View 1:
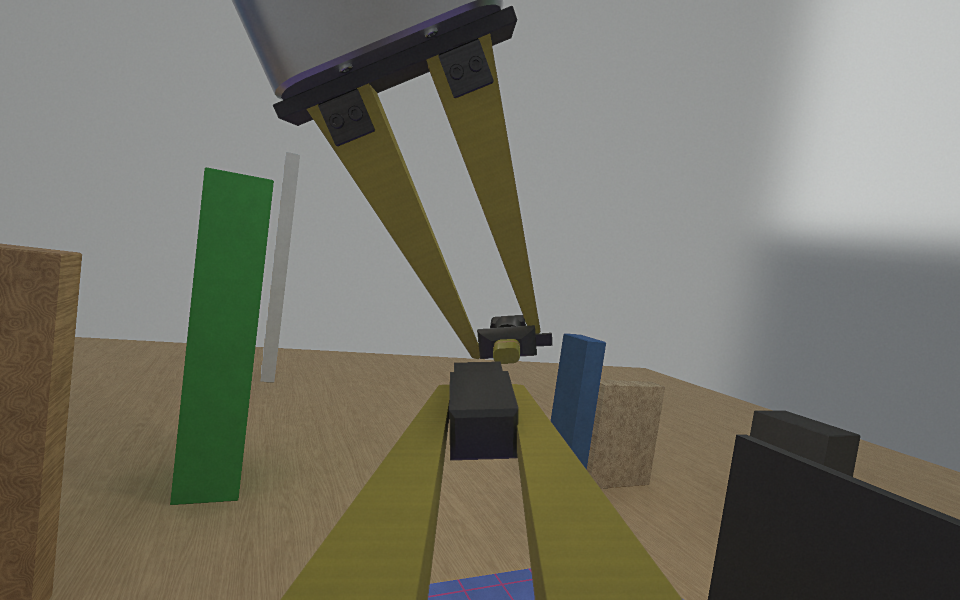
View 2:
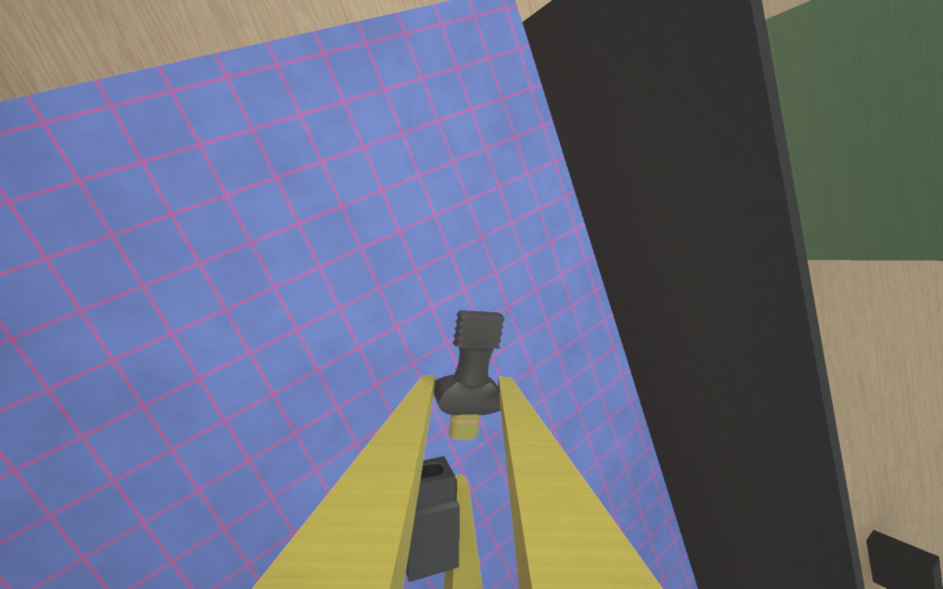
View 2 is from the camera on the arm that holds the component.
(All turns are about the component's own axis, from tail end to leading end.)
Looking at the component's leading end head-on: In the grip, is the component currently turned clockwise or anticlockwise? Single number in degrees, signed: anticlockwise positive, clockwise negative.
-16
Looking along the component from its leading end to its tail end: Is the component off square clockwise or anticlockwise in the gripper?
clockwise
